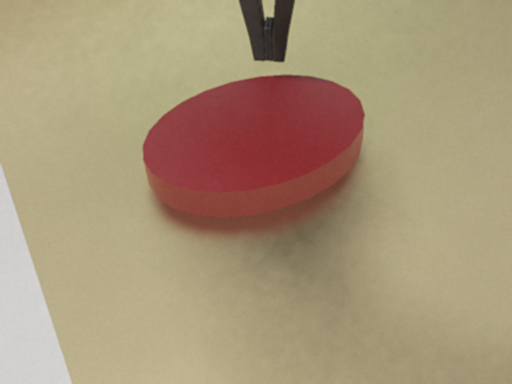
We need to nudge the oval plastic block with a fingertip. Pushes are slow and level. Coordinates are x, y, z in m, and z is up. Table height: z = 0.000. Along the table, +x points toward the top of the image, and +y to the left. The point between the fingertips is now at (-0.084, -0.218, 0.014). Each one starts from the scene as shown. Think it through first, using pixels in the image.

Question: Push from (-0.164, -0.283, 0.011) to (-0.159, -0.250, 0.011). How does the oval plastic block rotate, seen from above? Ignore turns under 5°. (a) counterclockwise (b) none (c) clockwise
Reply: Center of mass: (255, 142)
Path: (392, 152) to (331, 147)
The line of the push goes through the center of mass.
That leaves almost no lever to turn it.
Answer: b

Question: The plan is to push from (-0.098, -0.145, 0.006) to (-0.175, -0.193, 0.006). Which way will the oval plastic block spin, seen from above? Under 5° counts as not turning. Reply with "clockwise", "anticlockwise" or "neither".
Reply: Center of mass: (255, 142)
Path: (149, 85) to (225, 178)
Looking along the push, its line passes 0.026 m right of the center of mass.
Pushing on the right turns it counterclockwise.
Answer: anticlockwise
